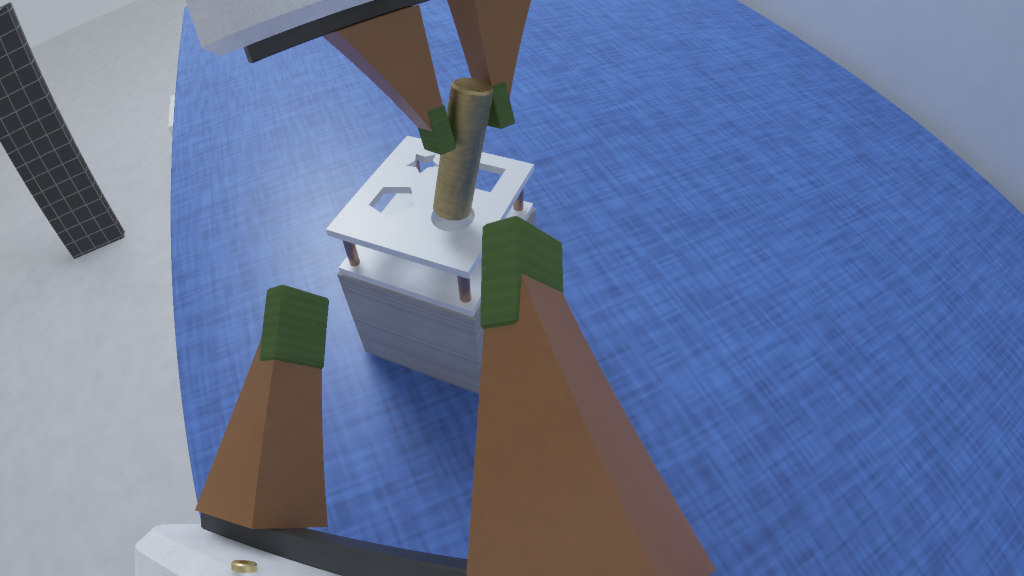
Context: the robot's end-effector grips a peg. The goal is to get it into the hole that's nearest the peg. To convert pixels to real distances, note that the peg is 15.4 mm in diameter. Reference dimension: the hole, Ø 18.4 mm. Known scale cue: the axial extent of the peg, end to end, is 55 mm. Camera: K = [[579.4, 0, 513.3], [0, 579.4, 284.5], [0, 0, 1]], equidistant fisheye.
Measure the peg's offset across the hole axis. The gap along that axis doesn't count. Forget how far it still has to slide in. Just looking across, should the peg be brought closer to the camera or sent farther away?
farther away
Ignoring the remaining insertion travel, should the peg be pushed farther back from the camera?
Yes.
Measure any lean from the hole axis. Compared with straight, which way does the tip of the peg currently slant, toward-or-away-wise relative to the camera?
Toward the camera
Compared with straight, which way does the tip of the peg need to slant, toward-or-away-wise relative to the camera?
Away from the camera
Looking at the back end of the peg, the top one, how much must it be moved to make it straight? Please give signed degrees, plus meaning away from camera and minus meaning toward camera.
-8°
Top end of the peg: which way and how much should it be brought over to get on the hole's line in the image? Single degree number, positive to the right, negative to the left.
-13°
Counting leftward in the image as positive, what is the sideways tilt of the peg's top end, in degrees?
-13°
